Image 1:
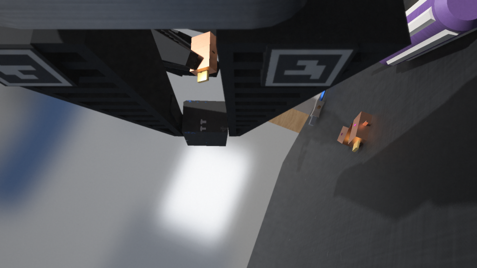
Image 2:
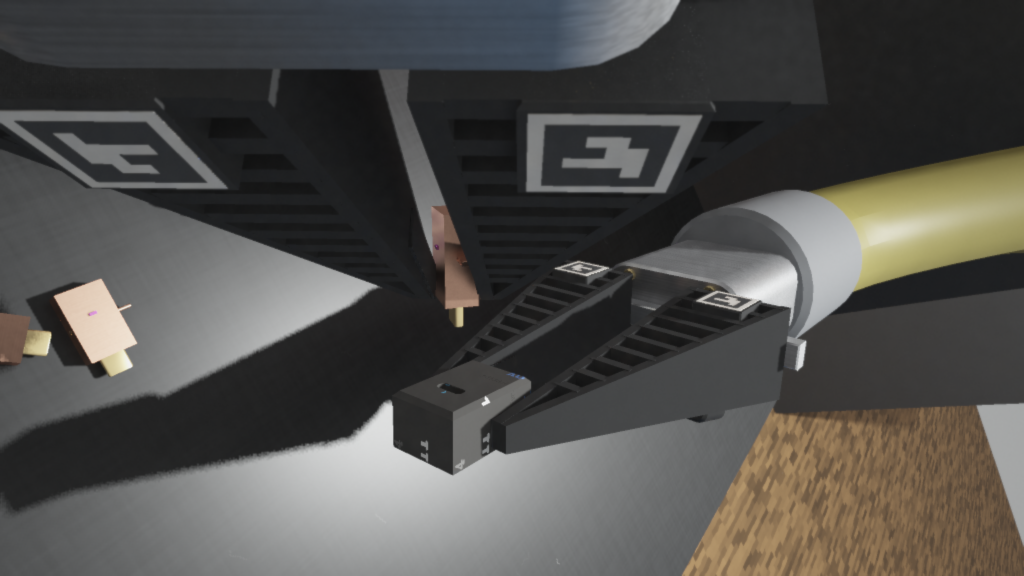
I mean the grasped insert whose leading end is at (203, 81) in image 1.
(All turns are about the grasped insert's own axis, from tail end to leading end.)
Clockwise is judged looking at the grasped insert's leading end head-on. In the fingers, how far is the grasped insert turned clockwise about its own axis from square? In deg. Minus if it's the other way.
20
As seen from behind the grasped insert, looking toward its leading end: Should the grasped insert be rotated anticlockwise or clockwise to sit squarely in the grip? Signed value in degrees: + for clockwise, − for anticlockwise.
20
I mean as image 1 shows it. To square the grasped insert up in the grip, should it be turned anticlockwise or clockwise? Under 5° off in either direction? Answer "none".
Anticlockwise
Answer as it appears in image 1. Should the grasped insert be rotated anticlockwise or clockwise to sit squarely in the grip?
Anticlockwise
